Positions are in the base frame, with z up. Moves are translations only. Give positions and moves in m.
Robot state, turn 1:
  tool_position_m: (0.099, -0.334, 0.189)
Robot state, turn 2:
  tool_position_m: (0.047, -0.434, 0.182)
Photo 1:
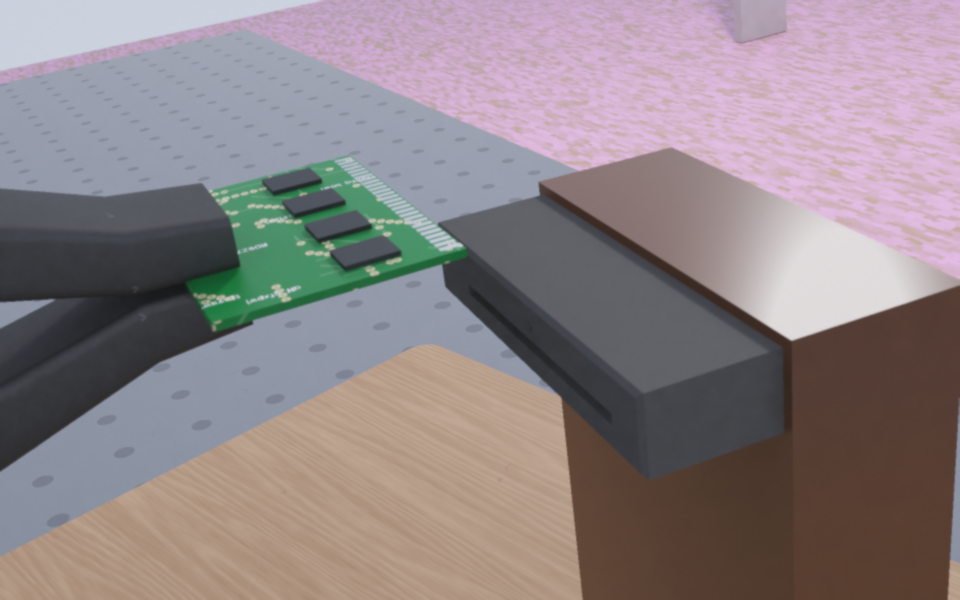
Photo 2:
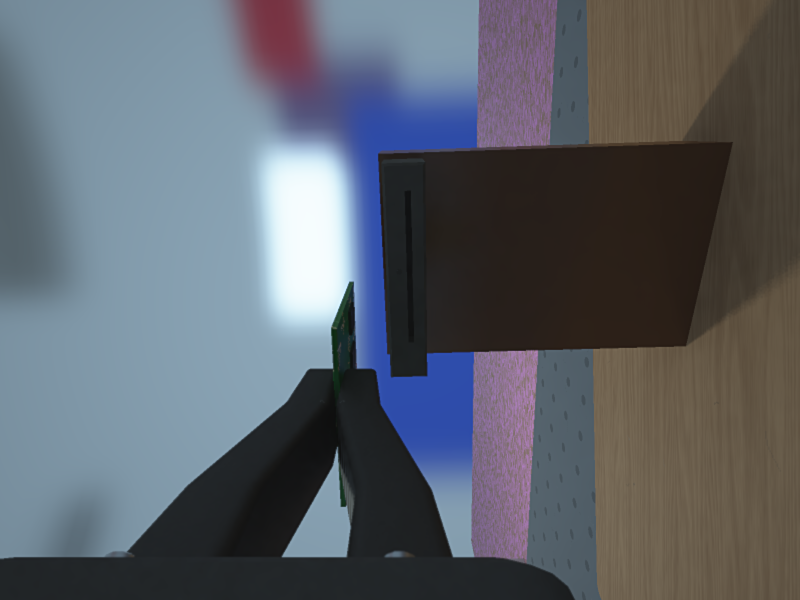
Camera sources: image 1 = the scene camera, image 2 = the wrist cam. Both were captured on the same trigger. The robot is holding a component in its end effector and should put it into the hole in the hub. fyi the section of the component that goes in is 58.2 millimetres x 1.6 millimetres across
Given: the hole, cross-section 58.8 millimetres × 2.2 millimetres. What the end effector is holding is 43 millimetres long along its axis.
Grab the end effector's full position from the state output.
(0.047, -0.434, 0.182)
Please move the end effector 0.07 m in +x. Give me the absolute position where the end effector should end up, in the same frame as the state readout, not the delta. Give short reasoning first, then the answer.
Now at (0.047, -0.434, 0.182)
Move by (0.070, 0.000, 0.000)
x: 0.047 + 0.070 = 0.117
y: -0.434 + 0.000 = -0.434
z: 0.182 + 0.000 = 0.182
Answer: (0.117, -0.434, 0.182)
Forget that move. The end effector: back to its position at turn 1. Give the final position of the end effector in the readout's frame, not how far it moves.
(0.099, -0.334, 0.189)
